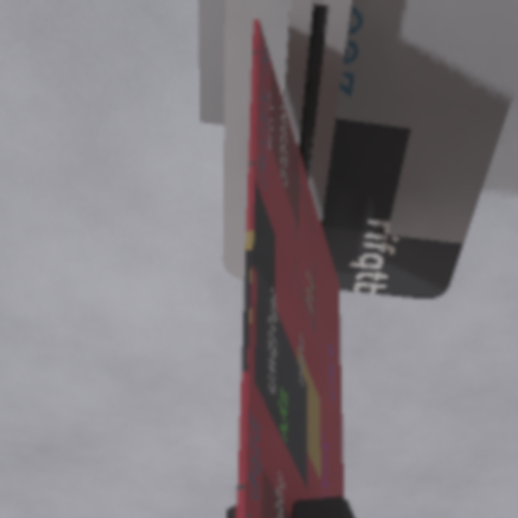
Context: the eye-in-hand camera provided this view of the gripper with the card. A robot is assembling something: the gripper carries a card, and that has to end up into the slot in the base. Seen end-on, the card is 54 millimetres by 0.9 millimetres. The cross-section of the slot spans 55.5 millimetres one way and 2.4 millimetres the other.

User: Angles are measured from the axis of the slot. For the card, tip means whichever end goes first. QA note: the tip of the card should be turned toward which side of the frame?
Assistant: Right

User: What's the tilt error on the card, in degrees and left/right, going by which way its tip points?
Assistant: 1.9° left

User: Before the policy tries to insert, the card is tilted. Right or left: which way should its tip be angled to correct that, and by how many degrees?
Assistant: Right, 1.9 degrees

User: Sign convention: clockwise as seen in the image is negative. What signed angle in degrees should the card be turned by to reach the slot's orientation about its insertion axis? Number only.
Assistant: -19.2

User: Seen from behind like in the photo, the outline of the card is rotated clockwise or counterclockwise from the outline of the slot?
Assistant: counterclockwise

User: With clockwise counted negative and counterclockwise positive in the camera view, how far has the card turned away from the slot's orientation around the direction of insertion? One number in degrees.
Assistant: +19.2°
